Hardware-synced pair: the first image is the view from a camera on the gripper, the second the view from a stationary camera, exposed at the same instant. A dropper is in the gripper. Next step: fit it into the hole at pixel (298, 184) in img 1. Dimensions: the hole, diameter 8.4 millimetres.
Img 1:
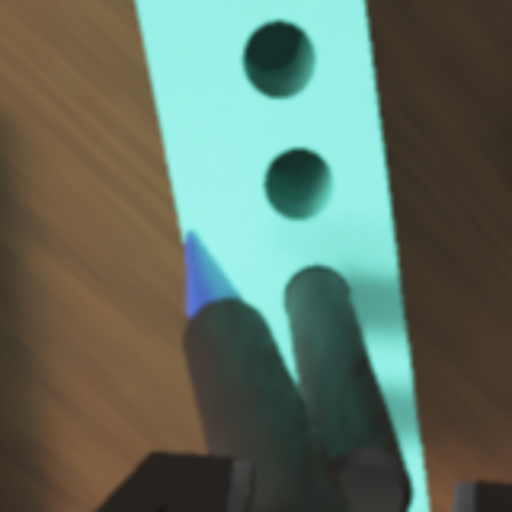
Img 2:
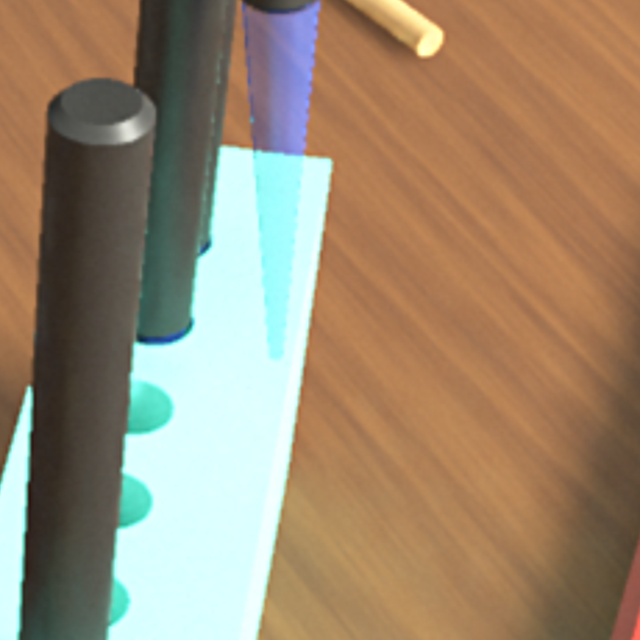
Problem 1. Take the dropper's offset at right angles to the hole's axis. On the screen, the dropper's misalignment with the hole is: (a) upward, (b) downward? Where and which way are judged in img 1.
(b) downward

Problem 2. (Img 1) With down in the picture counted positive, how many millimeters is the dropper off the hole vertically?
4.4 mm

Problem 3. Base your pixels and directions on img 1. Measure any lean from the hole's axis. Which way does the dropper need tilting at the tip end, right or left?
Right

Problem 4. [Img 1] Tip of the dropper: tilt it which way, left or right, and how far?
6° to the right

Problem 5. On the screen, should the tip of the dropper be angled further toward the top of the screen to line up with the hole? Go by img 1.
No

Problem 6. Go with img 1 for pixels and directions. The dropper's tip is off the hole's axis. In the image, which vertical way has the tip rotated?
Up

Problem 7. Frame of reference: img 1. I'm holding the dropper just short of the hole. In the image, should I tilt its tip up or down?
Down

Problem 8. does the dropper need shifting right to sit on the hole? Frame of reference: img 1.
yes

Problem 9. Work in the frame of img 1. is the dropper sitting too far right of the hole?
no

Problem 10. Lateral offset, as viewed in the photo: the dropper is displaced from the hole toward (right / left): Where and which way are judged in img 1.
Left
